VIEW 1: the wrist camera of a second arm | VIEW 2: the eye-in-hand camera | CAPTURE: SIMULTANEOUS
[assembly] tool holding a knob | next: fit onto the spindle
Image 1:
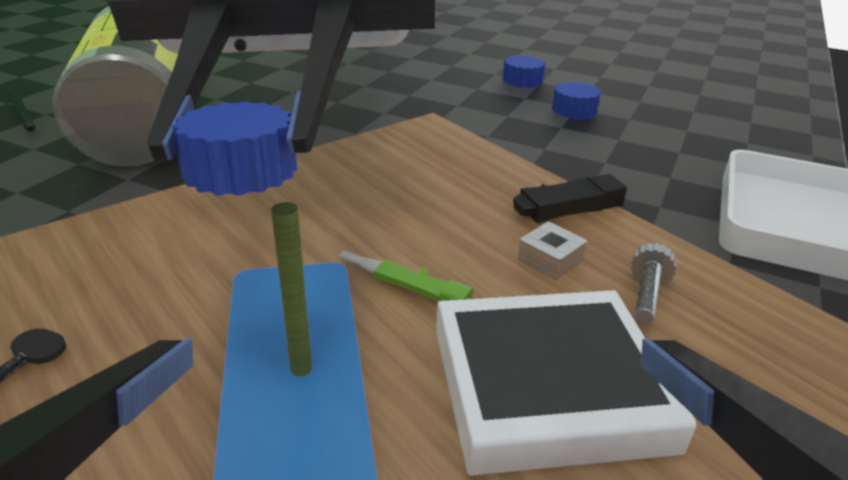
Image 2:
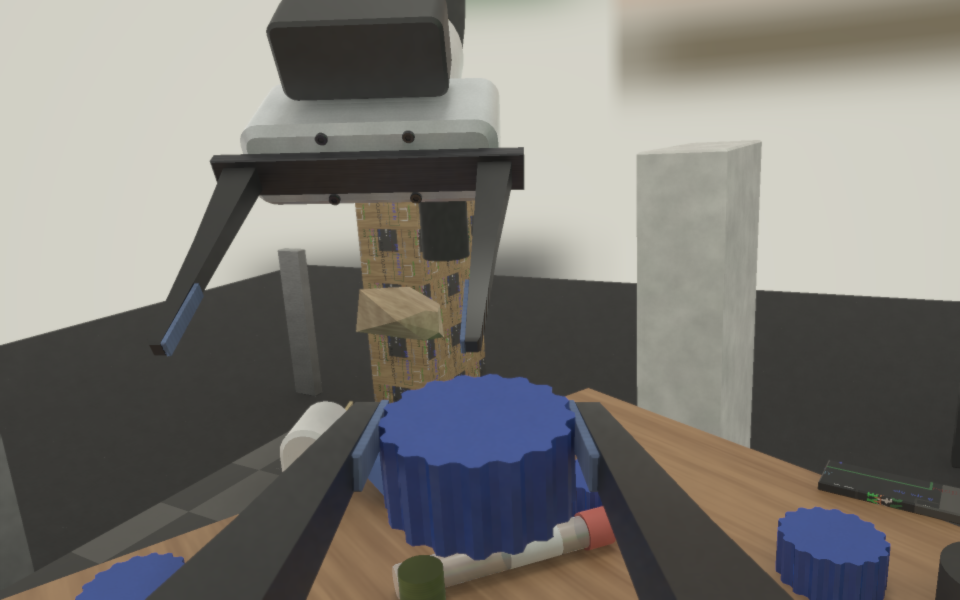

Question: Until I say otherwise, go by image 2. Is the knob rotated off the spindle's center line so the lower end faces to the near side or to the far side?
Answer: Far side
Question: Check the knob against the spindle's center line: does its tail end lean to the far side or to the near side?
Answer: Near side
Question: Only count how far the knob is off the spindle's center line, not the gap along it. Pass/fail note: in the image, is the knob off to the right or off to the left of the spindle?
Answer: Off to the right
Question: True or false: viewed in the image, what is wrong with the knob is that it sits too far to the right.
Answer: True
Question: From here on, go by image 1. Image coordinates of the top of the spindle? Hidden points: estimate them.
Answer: (284, 208)
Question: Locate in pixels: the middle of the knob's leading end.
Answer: (240, 171)
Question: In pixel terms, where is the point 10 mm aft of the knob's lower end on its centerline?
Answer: (236, 138)
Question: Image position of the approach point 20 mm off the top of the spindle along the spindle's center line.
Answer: (278, 148)
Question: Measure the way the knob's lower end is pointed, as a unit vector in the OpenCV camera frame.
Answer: [-0.02, 0.86, 0.50]
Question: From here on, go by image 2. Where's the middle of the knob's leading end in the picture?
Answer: (480, 496)
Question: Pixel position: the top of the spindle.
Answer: (420, 568)
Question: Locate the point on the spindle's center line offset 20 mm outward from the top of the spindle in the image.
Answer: (410, 463)
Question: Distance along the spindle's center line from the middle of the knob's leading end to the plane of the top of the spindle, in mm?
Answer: 12.9 mm
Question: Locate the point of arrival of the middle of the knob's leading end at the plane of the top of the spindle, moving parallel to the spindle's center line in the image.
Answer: (484, 563)
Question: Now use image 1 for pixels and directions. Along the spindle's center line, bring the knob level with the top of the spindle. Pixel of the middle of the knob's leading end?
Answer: (246, 209)
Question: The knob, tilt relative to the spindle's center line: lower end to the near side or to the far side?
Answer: Near side
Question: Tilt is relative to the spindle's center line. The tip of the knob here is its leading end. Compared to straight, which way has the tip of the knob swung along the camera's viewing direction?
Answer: Toward the camera
